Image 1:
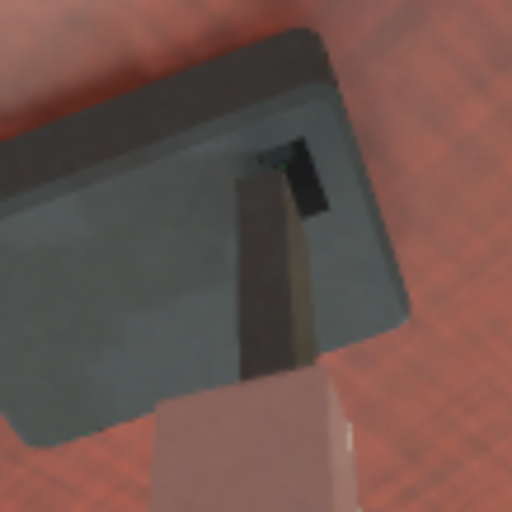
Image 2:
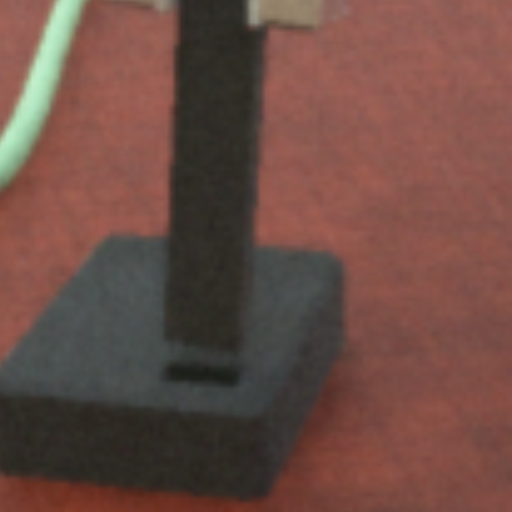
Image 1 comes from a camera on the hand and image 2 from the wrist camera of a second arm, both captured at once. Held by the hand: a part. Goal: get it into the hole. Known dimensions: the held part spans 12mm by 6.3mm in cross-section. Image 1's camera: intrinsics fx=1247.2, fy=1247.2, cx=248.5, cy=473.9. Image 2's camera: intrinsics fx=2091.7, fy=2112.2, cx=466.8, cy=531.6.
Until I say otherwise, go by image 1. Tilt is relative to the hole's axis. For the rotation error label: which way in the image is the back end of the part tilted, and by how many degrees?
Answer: Left, 6°
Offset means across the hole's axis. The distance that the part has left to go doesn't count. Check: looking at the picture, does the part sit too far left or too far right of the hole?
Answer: Too far left
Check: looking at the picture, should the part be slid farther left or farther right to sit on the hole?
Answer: Farther right
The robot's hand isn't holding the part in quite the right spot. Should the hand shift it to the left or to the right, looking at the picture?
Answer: It should shift it to the right.
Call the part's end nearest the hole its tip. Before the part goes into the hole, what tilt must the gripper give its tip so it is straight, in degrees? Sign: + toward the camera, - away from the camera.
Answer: +2°
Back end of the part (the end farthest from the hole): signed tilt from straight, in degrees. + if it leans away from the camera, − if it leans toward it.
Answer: -2°
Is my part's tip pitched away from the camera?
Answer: Yes.
